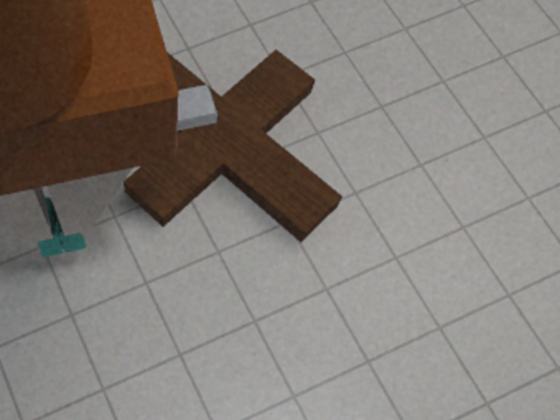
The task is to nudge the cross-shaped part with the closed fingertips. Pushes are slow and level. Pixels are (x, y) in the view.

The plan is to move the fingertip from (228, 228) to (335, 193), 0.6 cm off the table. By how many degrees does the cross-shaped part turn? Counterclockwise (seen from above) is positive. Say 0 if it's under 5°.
27
